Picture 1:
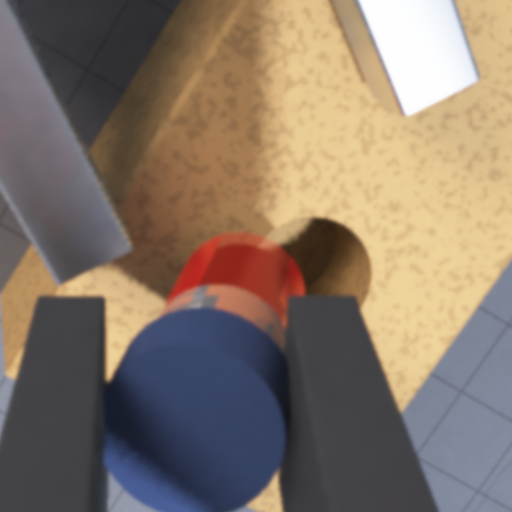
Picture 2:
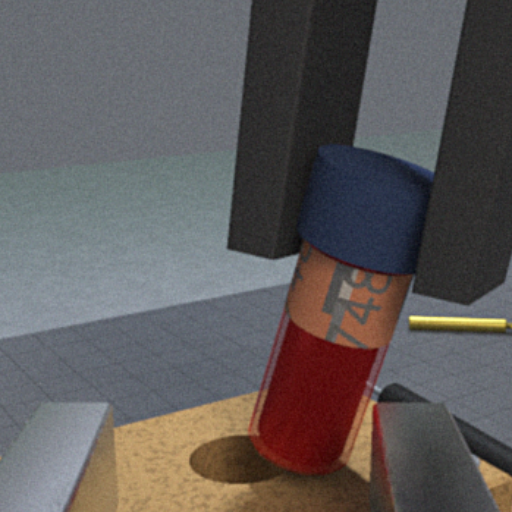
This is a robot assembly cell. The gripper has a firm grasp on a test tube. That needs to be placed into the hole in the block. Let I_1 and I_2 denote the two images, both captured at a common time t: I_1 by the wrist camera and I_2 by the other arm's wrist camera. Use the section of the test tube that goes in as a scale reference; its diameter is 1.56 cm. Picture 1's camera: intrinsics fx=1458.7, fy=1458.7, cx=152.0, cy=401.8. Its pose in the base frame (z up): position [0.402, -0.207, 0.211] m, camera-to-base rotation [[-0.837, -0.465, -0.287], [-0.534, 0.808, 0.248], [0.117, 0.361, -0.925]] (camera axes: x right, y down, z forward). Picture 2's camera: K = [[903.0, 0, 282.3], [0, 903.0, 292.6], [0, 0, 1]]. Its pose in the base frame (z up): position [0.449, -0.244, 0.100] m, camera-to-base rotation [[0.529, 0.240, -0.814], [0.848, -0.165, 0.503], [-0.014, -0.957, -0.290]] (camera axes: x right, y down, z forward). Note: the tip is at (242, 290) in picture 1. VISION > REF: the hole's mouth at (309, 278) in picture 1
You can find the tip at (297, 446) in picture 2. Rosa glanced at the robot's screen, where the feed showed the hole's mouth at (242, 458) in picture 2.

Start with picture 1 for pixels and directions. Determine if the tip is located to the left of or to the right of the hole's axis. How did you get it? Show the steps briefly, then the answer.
Tip at (242, 290), hole at (309, 278)
Gap along the axis ≈ 3.8 mm
Pushed straight in, it lands at (237, 282)
Its miss has a component of 72.2 px to the left
Scale that way ≈ 7.75 px/mm
Offset = 72.2 / 7.75 = 9.3 mm
=> left

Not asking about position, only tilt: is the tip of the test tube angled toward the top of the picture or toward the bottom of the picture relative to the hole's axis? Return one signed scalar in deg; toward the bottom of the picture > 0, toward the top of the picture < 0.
-2

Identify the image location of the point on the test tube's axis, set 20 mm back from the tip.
(221, 347)

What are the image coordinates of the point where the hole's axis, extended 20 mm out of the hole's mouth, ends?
(347, 328)

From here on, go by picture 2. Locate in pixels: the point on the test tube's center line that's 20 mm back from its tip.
(335, 328)

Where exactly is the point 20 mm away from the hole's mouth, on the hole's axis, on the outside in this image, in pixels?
(238, 335)

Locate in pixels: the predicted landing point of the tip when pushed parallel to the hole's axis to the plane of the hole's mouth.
(297, 469)
